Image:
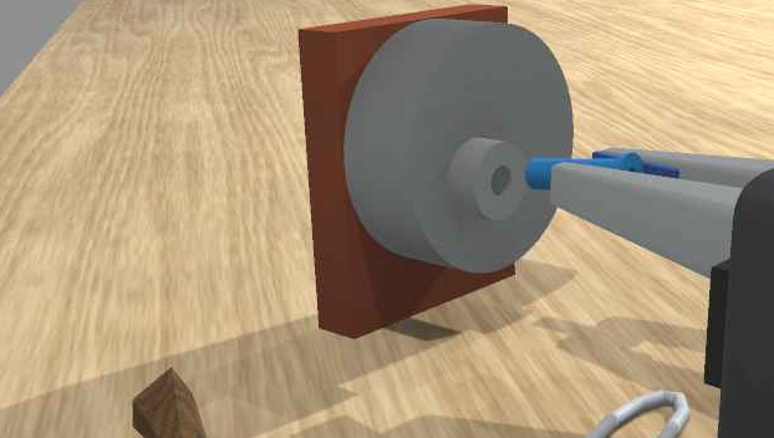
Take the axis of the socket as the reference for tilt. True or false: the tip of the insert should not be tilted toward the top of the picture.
False
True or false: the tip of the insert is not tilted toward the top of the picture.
True
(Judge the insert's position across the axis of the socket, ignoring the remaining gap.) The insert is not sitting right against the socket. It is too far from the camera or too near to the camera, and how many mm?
Too far from the camera, by 4 mm.
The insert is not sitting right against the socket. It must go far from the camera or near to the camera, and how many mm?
Near to the camera, by 4 mm.
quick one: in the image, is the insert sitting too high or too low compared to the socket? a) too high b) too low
a
